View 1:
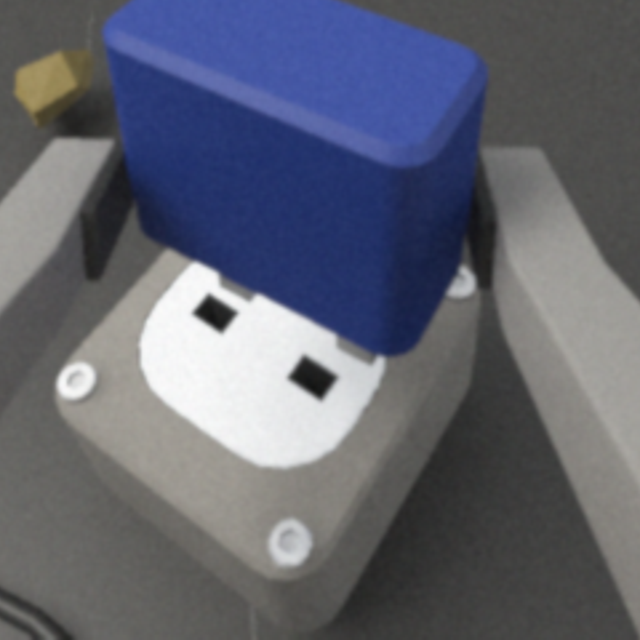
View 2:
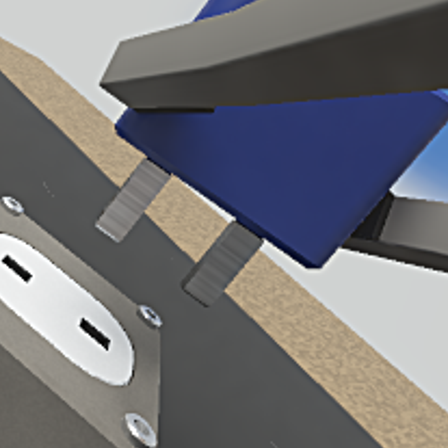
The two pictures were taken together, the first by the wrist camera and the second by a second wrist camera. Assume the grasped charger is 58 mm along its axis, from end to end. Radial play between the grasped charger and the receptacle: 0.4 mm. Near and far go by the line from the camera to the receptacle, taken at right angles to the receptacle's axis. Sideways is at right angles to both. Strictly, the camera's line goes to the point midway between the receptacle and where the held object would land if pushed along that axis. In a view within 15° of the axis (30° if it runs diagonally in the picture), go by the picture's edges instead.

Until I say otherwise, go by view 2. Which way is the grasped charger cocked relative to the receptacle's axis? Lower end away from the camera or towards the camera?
towards
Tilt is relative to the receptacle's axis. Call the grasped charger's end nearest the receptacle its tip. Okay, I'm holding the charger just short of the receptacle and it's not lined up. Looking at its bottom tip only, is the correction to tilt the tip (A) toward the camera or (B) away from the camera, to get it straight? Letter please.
B
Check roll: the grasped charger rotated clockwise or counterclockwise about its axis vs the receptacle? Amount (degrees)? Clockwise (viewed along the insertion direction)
counterclockwise, 5°
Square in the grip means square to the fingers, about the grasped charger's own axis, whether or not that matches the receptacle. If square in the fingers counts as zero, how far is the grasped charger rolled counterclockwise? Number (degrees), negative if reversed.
-29
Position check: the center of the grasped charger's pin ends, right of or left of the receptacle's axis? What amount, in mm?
right, 10 mm
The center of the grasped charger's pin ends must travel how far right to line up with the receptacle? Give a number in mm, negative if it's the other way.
-10
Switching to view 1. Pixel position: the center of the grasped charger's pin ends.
(299, 317)
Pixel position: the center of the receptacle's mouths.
(262, 344)
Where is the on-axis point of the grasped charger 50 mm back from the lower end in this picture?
(292, 86)
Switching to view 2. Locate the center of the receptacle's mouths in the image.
(55, 300)
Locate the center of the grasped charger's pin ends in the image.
(149, 264)
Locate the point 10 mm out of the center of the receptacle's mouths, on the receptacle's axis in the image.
(81, 268)
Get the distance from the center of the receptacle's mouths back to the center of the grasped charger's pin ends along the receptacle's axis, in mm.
20 mm
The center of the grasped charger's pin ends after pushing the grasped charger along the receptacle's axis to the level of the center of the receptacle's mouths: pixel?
(91, 330)
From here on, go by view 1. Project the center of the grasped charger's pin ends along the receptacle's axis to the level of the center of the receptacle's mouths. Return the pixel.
(308, 373)
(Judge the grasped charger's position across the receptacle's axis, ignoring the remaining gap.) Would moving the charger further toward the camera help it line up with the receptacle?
No
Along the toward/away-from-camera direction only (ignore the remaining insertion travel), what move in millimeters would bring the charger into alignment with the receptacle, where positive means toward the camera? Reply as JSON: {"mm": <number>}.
{"mm": -7}
